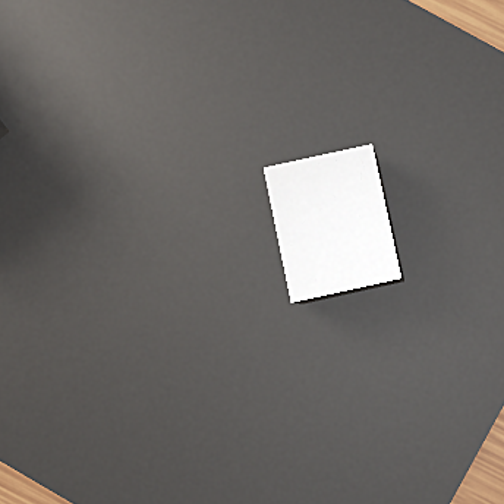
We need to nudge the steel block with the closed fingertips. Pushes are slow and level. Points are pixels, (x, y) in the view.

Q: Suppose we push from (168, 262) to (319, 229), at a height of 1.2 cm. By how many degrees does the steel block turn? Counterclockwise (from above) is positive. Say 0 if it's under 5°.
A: 0
